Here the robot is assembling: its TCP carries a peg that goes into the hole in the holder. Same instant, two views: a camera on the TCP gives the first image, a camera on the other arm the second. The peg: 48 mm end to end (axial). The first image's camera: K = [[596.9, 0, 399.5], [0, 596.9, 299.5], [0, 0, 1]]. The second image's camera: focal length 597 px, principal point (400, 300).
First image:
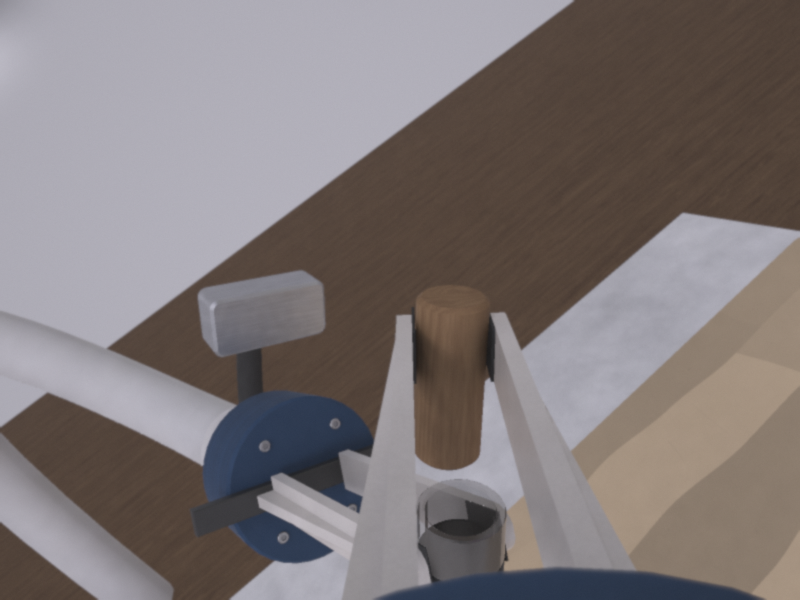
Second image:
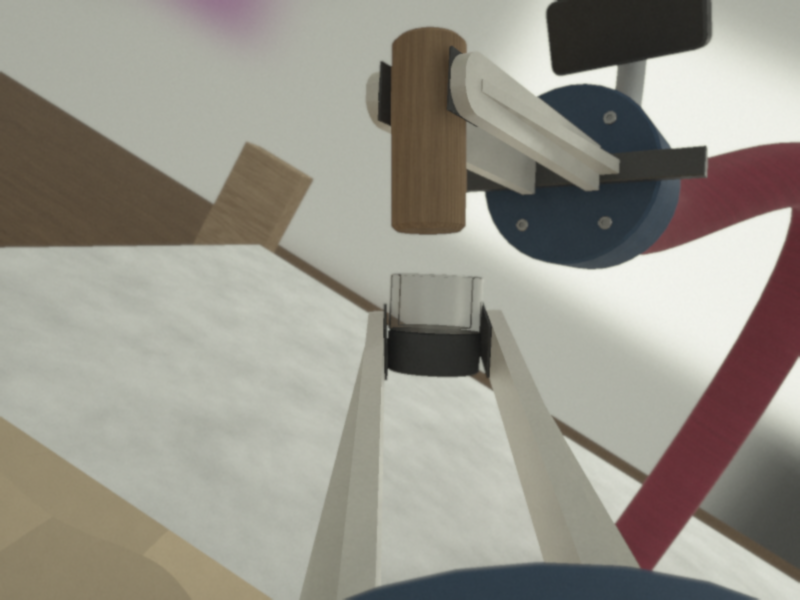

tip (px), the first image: (446, 452)
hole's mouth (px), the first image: (460, 507)
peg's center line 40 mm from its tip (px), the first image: (452, 325)
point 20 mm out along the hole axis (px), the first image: (461, 448)
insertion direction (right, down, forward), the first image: [0.03, 0.92, 0.38]
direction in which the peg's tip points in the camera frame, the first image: [-0.01, 0.93, 0.37]
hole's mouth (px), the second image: (436, 275)
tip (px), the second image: (428, 231)
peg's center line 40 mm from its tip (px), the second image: (428, 73)
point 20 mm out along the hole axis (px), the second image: (439, 202)
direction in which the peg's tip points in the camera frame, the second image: [0.00, 1.00, 0.00]
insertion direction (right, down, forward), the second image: [-0.04, 1.00, 0.01]
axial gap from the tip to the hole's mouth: 10.8 mm
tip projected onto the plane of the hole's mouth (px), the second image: (426, 274)
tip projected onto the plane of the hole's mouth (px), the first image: (446, 482)
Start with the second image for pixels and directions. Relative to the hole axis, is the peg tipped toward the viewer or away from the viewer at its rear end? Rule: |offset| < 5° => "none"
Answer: none
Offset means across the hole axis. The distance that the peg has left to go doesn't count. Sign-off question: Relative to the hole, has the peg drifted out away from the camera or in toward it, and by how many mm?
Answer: In toward the camera, 10.8 mm
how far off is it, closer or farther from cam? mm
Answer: closer, 10.8 mm
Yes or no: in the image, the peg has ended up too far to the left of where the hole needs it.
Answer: Yes
